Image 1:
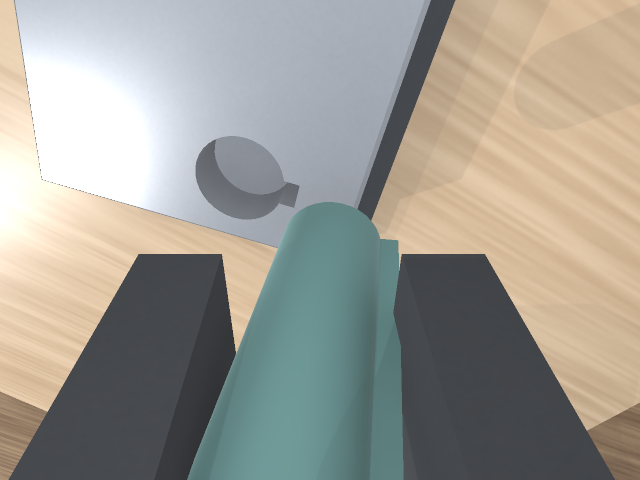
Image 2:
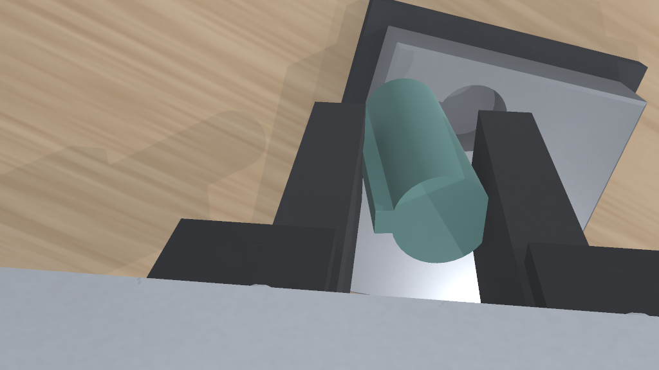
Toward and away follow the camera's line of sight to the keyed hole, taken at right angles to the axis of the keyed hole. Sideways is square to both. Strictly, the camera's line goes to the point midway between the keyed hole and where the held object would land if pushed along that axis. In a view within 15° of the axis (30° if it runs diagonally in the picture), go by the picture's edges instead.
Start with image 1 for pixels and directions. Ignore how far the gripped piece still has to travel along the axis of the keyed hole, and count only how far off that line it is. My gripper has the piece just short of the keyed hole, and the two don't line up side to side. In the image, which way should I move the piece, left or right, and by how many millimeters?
Left, 20.4 mm

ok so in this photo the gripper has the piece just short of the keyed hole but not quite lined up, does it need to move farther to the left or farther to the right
farther to the left

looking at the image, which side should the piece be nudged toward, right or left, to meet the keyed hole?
left

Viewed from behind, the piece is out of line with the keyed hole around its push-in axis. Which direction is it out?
Counterclockwise

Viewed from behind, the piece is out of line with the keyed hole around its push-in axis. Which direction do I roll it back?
Clockwise

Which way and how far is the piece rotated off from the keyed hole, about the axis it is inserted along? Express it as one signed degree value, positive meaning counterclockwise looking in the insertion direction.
+13°
